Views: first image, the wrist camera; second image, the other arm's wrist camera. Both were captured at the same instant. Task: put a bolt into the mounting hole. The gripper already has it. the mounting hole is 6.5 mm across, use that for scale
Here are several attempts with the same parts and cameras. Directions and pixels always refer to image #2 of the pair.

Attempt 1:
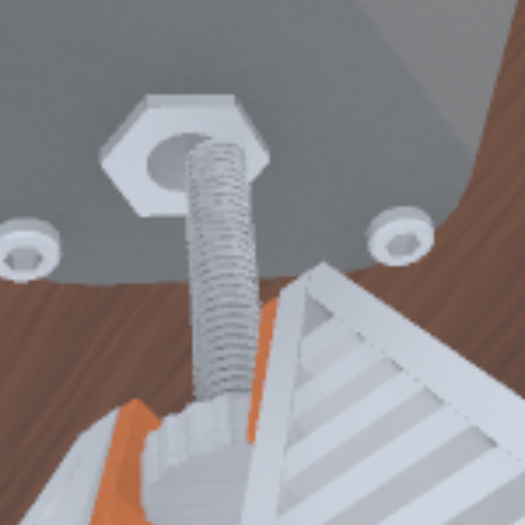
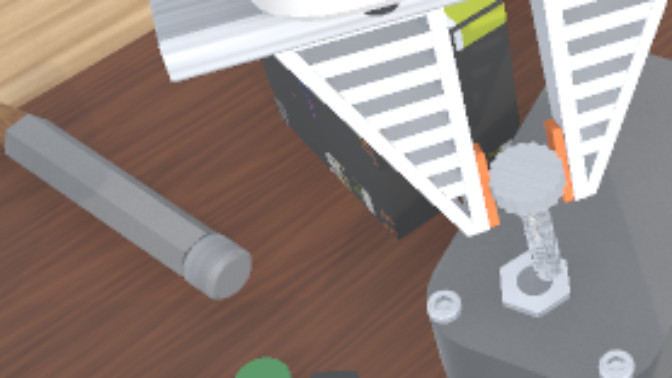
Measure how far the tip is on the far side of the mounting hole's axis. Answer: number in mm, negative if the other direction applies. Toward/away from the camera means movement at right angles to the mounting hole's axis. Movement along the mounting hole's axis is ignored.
0.6
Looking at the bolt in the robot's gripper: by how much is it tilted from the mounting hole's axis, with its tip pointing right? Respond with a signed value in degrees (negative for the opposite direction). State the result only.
4

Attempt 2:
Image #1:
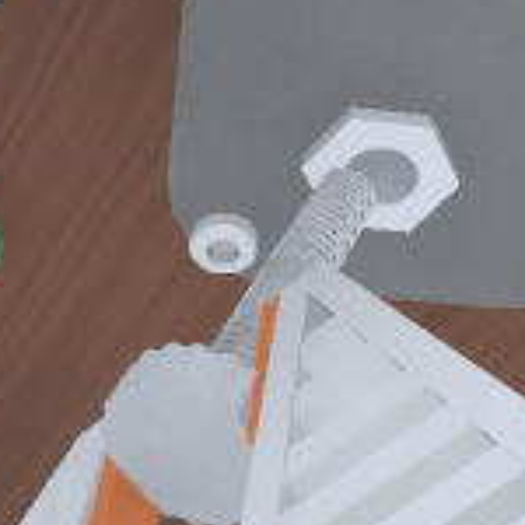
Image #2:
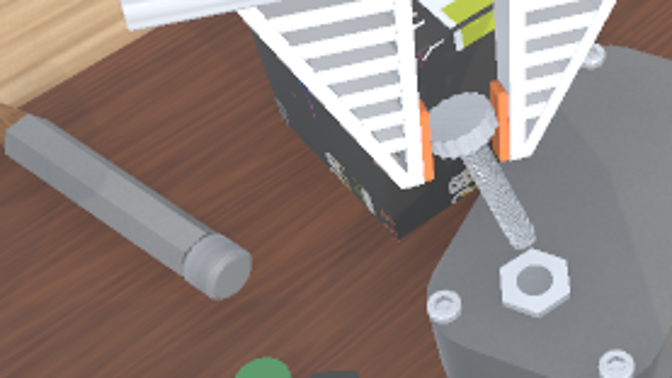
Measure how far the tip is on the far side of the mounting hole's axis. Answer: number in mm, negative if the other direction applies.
4.7
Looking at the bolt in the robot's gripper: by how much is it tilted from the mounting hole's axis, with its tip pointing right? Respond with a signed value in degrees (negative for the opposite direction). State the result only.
16
